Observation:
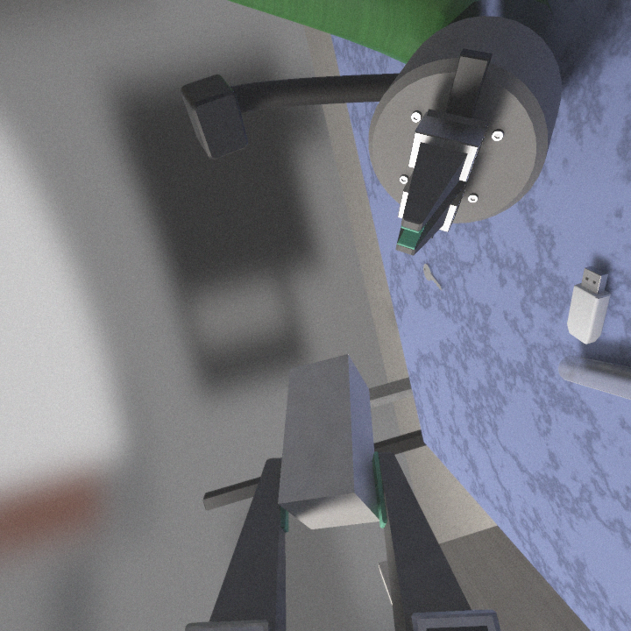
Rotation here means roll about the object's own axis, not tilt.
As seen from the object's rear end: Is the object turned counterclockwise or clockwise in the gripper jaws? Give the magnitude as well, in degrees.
21 degrees counterclockwise
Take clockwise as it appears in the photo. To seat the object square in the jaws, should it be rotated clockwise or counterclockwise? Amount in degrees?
21 degrees clockwise
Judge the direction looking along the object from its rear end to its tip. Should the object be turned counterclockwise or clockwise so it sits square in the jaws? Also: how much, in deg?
21 degrees clockwise
